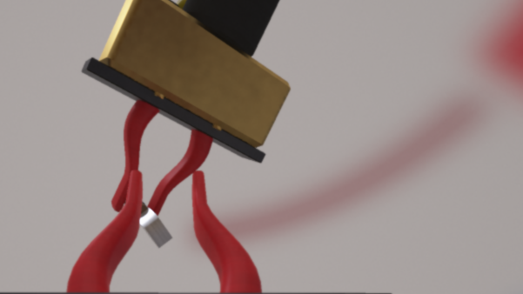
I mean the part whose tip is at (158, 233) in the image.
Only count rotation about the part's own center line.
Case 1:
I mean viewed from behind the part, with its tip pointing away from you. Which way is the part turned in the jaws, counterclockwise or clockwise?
Counterclockwise
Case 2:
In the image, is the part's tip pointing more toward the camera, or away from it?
Toward
